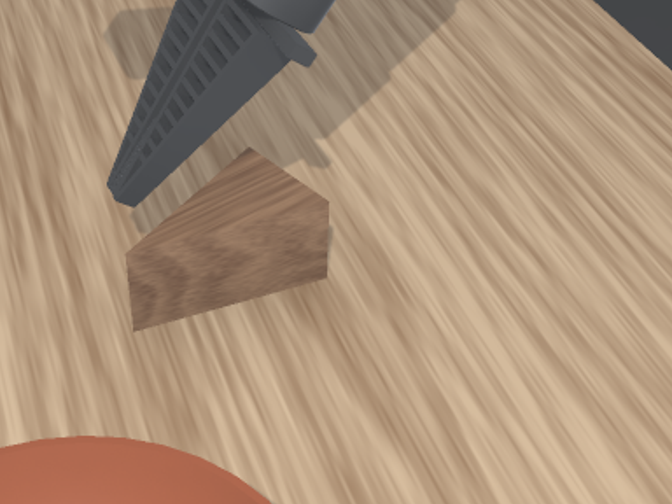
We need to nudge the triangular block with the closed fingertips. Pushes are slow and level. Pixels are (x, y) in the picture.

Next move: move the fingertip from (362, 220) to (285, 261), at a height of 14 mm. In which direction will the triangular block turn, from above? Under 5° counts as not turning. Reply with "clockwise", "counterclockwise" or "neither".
clockwise
